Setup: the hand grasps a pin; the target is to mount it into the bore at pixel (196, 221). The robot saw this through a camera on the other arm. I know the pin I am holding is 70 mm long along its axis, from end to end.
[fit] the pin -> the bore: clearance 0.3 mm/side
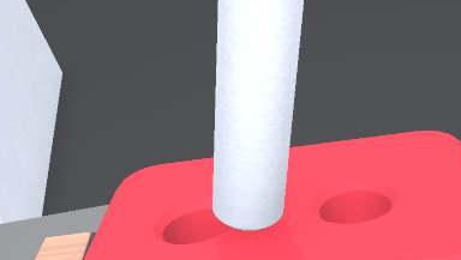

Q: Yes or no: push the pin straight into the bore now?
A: No. Tilt the pin's rear end 12° left and 11° away from the camera, pivoting on its tip. Move the pin 7.3 mm left and 3.6 mm away from the camera. Then push it straight in.

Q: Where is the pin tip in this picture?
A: [247, 213]

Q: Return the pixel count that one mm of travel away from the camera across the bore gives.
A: 3.2

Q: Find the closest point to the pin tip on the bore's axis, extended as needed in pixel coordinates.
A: [194, 213]

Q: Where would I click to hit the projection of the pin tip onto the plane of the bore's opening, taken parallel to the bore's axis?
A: [249, 221]
